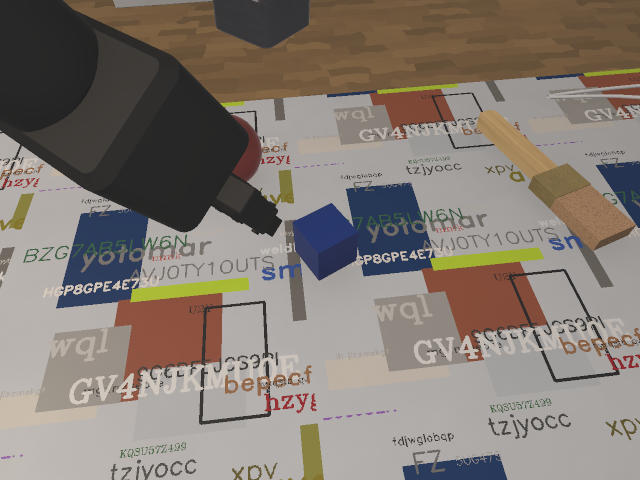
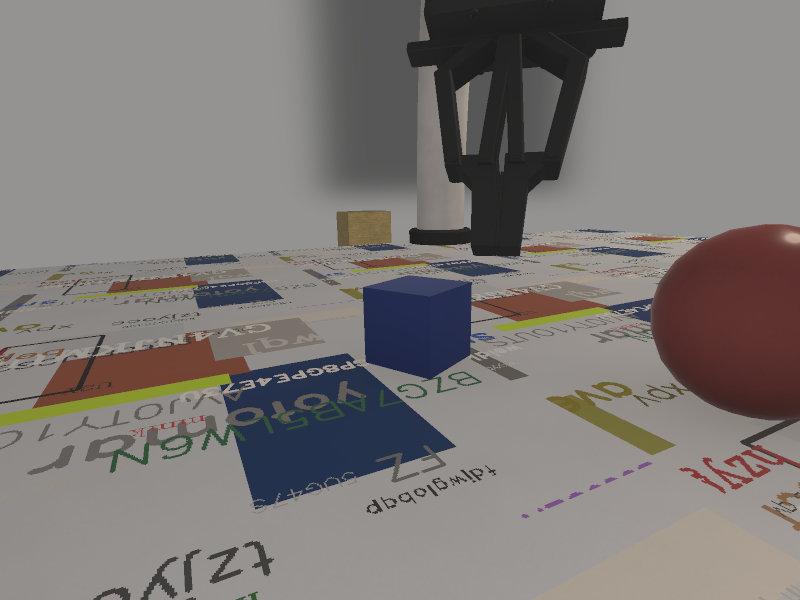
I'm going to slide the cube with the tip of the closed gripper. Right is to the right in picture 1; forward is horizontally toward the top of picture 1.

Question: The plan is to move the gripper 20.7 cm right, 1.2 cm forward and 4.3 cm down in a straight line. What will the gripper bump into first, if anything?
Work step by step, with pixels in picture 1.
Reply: Path of the gripper's tip: [265, 221] to [553, 243]
Height above the table: 4.3 cm to 0.1 cm
After 4.0 cm, a finger hits the cube at [323, 235].
Answer: The cube
